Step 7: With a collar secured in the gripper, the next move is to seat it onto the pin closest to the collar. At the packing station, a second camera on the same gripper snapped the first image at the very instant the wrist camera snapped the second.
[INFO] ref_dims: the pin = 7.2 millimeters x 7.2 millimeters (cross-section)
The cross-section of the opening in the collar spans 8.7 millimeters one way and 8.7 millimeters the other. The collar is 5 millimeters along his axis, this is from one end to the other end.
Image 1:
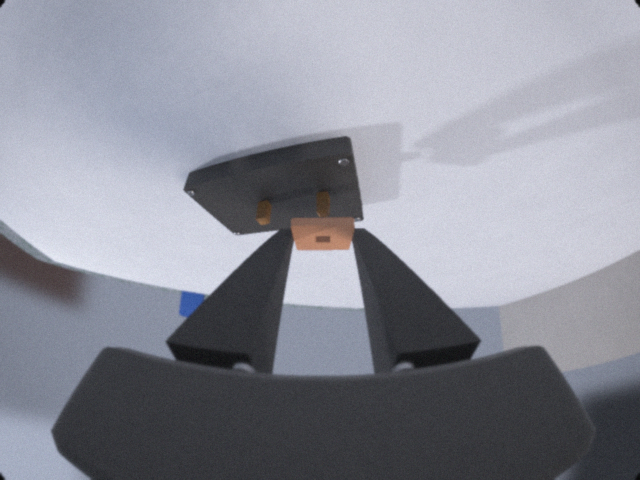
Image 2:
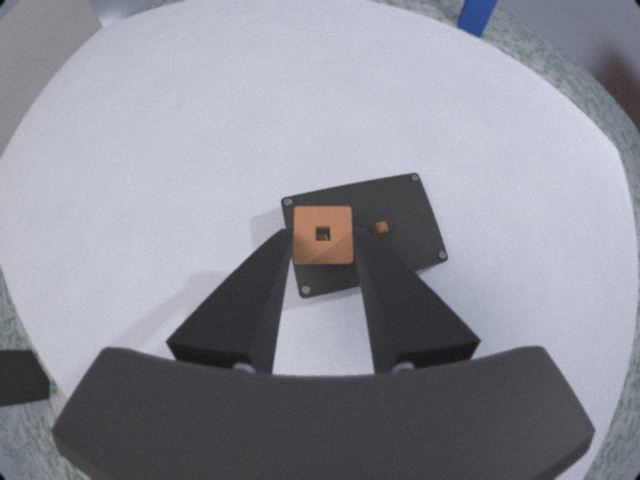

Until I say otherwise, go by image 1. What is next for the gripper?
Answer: Roll the collar 13° counterclockwise, as seen from its back end. Move the collar 0.9 mm away from the camera. Then guide it straight on.
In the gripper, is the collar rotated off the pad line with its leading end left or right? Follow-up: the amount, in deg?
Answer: Unclear from this view: somewhere between 10° left and 19° right. I'd look again from closer, or from another side.
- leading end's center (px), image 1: [322, 231]
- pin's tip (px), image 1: [323, 215]
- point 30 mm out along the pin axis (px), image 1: [323, 260]
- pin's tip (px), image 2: [322, 239]
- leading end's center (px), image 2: [322, 235]
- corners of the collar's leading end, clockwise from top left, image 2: [295, 209], [350, 209], [352, 263], [294, 264]
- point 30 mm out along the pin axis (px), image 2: [322, 224]
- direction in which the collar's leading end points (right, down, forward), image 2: [0.02, 0.26, 0.97]
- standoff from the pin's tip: 12.0 mm
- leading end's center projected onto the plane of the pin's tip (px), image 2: [323, 240]
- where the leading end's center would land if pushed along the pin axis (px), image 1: [322, 214]
